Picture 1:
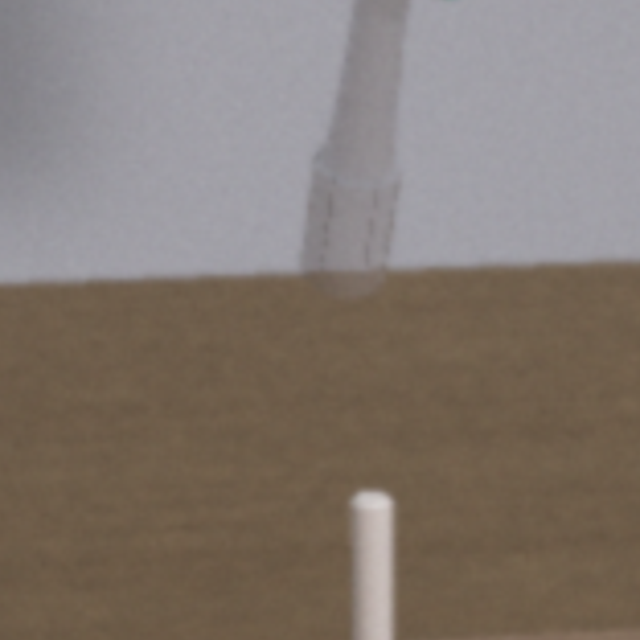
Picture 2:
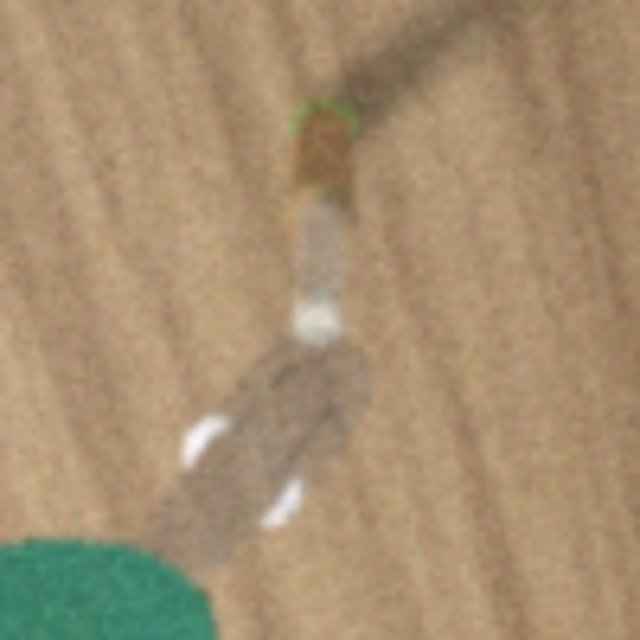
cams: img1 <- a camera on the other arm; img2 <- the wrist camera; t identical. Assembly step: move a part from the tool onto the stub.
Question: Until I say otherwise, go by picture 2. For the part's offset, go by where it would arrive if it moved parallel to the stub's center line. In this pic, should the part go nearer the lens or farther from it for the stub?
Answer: Farther
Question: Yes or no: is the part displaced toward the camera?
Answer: Yes
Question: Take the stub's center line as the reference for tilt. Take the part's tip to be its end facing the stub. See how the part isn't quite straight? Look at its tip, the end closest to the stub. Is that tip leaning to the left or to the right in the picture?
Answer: Right
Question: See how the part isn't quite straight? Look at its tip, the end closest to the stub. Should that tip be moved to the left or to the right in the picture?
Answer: Left
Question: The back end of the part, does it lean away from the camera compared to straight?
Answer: Yes
